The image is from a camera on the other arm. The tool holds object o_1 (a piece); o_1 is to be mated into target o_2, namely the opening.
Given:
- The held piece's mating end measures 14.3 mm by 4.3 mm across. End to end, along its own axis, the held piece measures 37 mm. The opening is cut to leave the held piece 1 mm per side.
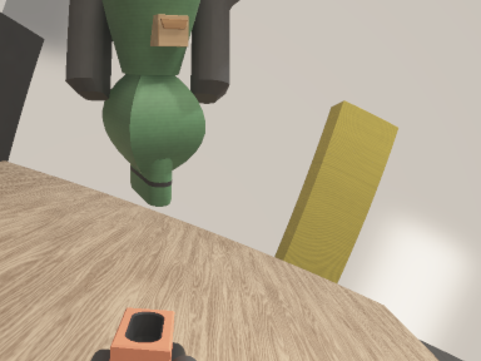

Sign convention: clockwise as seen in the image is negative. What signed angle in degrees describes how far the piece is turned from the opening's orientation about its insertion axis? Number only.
25
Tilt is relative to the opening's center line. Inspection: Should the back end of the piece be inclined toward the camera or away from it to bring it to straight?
The back end should be inclined 14° away from the camera.
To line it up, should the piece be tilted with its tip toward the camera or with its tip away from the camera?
Tilt it 14° with its tip toward the camera.
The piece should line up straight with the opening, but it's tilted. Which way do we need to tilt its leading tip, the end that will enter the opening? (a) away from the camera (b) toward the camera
b
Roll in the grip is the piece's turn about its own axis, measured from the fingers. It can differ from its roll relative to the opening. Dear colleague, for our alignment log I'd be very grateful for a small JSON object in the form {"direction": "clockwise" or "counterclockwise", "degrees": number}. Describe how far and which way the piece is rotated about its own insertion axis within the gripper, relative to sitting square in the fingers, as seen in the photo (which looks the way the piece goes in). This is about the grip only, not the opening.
{"direction": "counterclockwise", "degrees": 25}
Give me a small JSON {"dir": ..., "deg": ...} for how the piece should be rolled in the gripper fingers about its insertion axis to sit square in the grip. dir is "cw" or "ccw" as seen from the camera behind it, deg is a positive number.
{"dir": "cw", "deg": 25}
